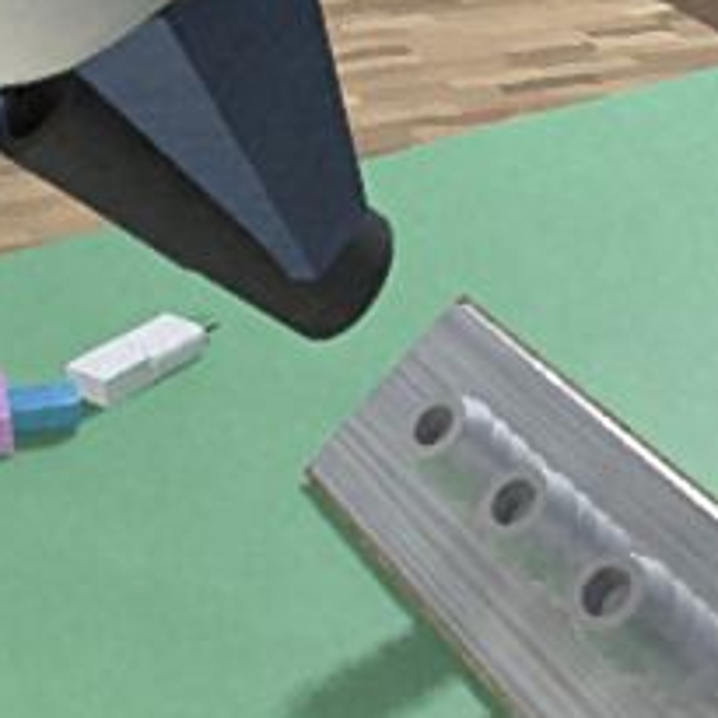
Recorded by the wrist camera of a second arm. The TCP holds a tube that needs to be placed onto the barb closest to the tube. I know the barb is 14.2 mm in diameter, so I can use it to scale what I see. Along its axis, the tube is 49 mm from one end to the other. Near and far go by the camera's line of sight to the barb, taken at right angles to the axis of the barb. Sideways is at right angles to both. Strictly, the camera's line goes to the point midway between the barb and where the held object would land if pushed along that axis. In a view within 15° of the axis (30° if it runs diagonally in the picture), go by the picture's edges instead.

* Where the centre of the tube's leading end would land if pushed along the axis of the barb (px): (456, 381)
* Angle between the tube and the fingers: 16°
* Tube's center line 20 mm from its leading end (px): (233, 205)
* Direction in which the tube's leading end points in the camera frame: [0.73, 0.33, 0.60]
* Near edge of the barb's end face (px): (452, 442)
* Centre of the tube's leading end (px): (344, 277)
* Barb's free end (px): (433, 425)
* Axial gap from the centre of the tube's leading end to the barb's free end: 27 mm

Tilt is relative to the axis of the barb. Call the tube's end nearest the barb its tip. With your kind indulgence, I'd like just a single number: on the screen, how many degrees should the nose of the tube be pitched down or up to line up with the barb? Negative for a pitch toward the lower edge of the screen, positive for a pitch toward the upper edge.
-8°

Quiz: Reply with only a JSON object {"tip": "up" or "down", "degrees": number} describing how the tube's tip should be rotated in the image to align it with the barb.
{"tip": "down", "degrees": 8}
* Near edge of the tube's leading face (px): (374, 304)
